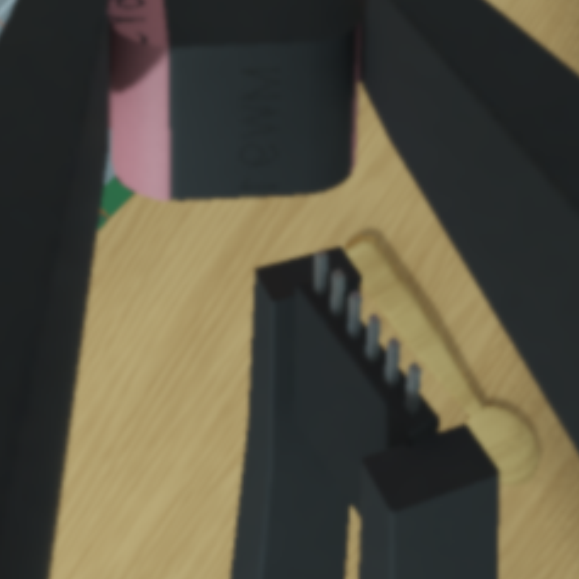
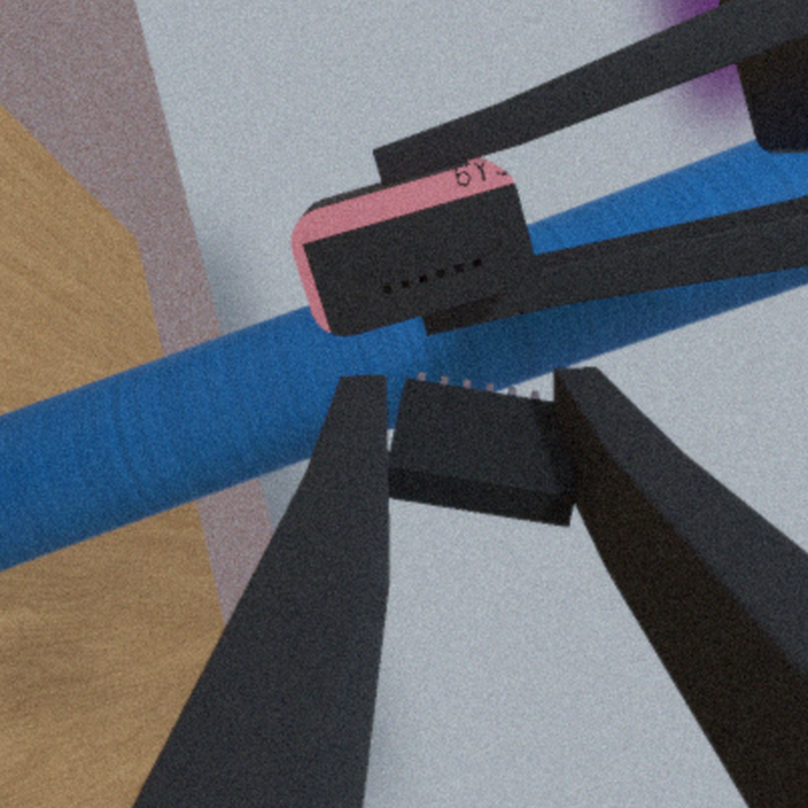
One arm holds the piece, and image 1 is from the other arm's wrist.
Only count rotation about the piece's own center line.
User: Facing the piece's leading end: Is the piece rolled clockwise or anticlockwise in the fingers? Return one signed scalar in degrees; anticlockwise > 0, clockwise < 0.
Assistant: 9
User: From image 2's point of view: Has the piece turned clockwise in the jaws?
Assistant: yes
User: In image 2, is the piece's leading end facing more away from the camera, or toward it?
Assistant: away
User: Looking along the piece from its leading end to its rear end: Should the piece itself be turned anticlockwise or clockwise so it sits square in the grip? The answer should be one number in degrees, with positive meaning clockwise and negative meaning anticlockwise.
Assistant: 9
